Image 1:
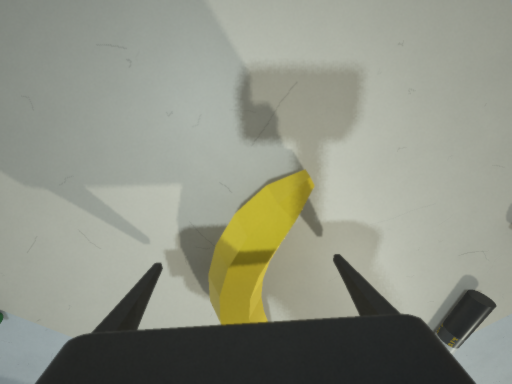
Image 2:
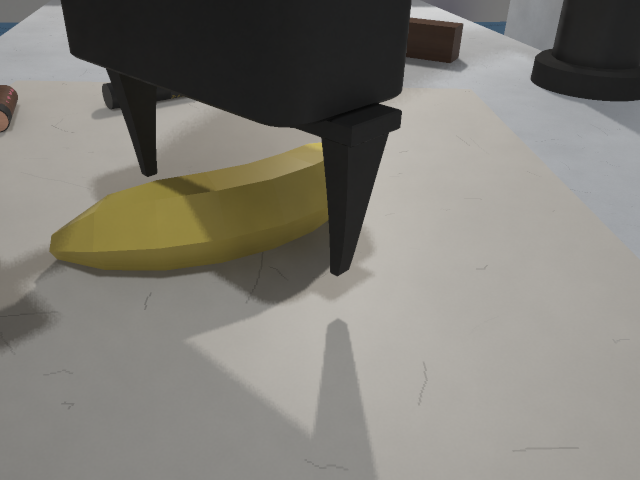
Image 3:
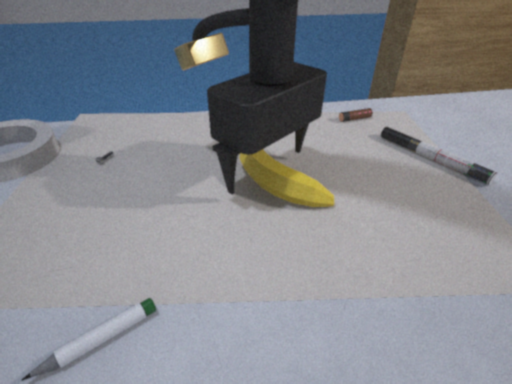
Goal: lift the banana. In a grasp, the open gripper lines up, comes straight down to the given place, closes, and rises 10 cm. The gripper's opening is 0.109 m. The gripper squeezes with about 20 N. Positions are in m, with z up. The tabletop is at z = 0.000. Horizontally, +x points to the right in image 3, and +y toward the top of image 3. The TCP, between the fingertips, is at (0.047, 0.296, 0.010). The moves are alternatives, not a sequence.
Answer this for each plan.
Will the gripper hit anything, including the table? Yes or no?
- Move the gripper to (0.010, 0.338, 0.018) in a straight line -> No
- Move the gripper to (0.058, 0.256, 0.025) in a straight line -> No
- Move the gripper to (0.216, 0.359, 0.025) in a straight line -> Yes
